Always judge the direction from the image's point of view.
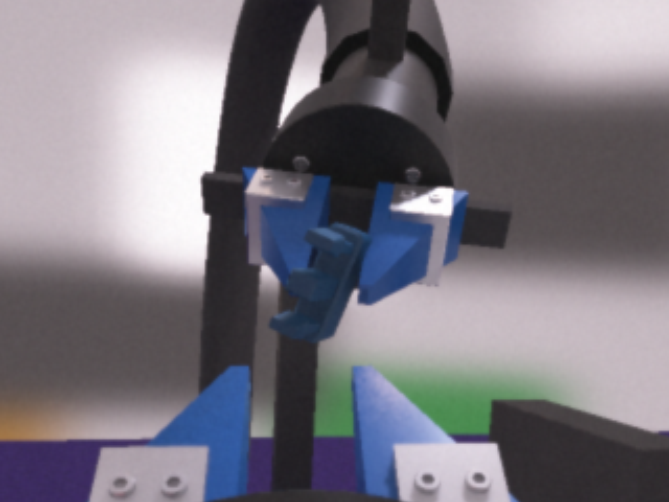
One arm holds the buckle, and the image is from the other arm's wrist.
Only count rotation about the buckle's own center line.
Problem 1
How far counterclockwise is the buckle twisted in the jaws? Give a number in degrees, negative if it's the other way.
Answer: -17
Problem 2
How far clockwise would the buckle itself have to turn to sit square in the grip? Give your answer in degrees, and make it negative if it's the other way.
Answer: -17
